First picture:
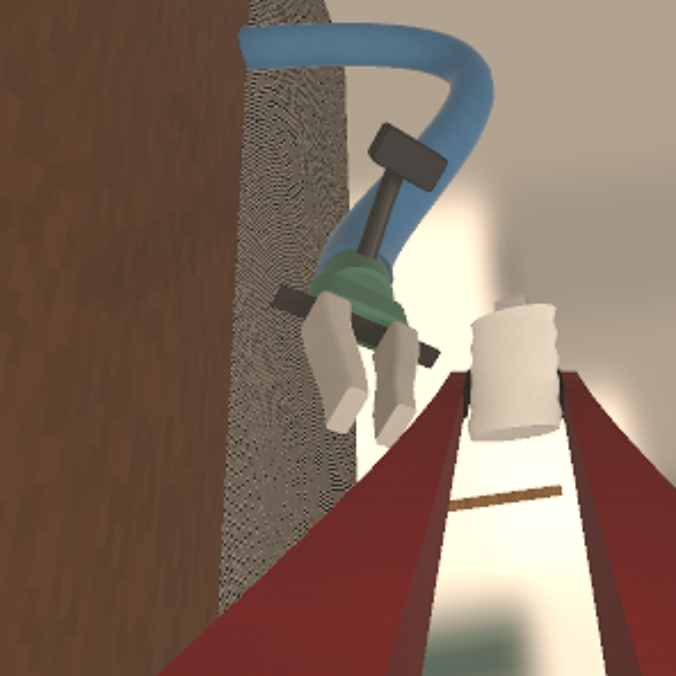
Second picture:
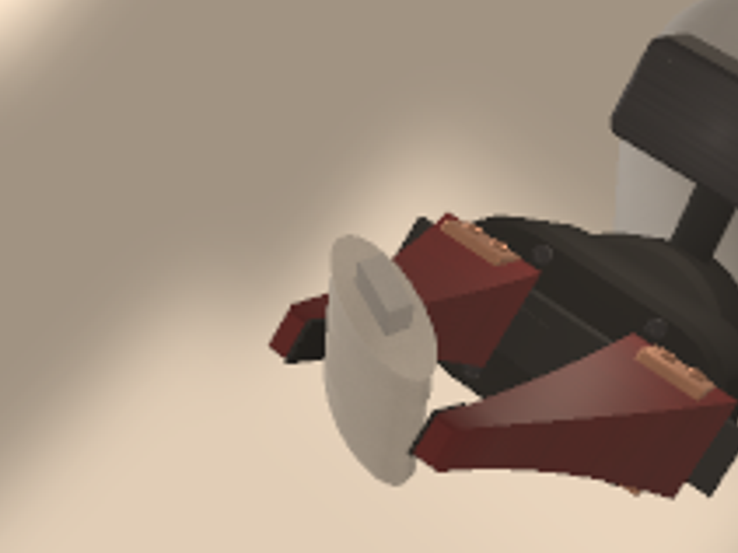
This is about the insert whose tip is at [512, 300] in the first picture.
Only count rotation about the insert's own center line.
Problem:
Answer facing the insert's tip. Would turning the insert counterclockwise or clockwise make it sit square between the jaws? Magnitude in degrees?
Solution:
counterclockwise, 25 degrees
